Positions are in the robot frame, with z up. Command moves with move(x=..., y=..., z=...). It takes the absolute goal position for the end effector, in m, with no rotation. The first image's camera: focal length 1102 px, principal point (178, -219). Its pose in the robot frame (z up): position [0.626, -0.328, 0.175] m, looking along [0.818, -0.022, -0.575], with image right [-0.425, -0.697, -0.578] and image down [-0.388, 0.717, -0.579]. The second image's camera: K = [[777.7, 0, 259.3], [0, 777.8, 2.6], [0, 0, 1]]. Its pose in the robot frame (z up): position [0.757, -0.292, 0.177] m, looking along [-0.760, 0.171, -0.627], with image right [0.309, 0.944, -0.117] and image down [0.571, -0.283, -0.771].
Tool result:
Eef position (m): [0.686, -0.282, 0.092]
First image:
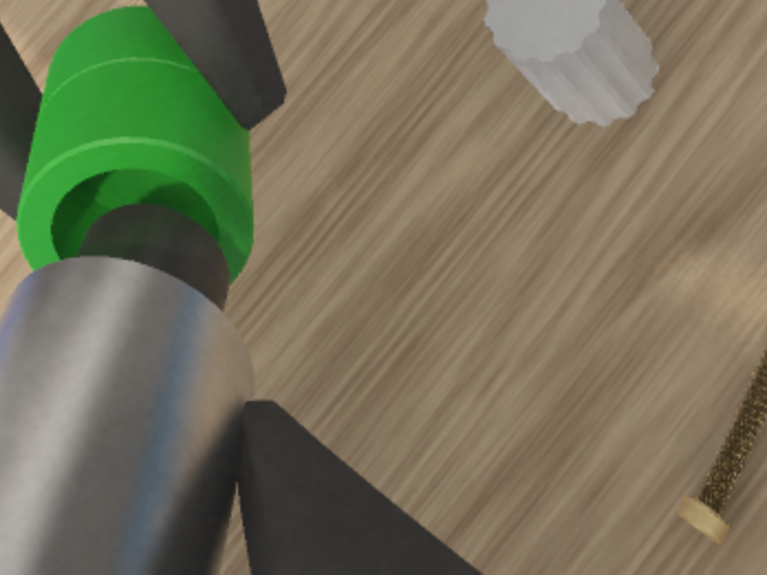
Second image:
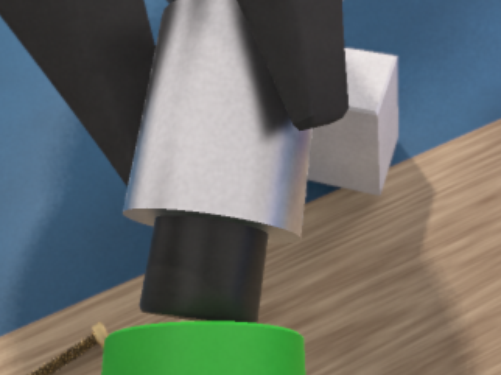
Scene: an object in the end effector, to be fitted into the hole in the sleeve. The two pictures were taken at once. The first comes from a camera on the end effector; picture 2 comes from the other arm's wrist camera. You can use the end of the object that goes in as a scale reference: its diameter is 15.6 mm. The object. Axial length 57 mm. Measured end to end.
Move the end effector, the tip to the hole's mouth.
move(x=0.689, y=-0.282, z=0.093)
